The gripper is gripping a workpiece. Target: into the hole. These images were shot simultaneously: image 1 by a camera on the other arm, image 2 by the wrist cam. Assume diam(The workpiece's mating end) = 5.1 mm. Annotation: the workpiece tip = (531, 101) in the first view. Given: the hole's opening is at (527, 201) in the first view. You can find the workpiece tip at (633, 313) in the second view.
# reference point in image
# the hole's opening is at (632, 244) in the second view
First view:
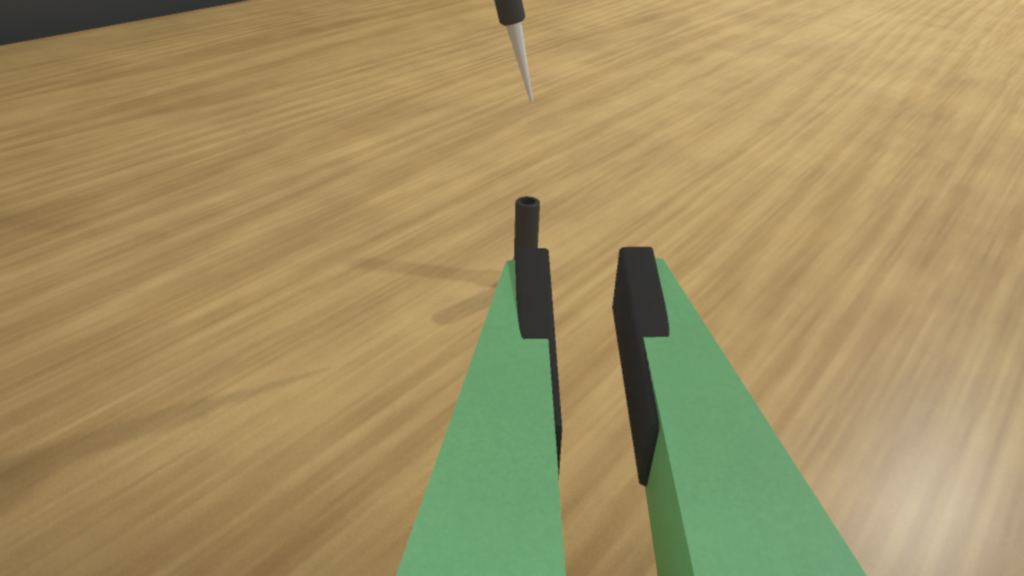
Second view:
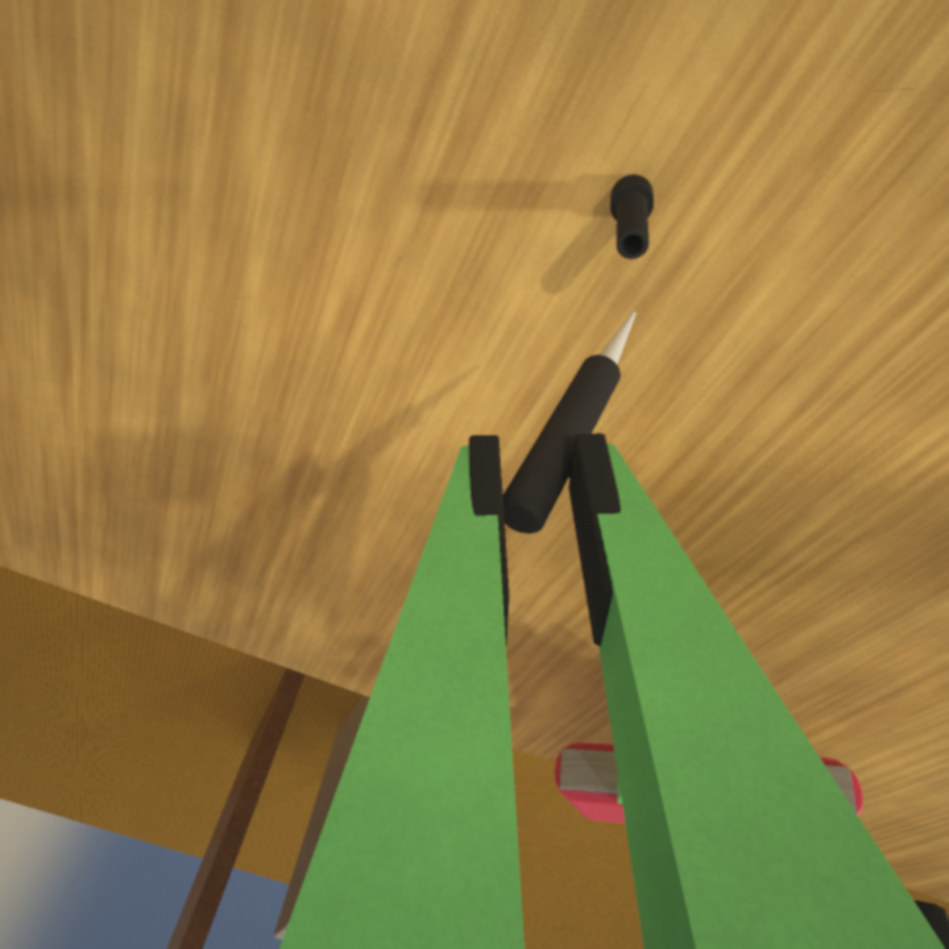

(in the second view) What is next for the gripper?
Tilt the workpiece's back end 15° right and 4° farther from the camera, pivoting on its leading end. Then slide it straight in.
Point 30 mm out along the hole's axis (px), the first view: (530, 119)
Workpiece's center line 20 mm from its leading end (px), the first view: (517, 40)
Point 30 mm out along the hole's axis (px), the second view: (633, 300)
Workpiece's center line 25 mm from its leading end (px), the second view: (602, 369)
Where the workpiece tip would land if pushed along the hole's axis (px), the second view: (632, 244)
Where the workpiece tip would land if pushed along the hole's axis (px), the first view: (527, 201)
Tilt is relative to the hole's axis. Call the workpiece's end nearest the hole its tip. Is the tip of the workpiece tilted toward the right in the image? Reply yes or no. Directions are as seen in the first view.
yes
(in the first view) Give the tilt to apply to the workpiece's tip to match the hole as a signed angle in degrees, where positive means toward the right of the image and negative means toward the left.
-15°
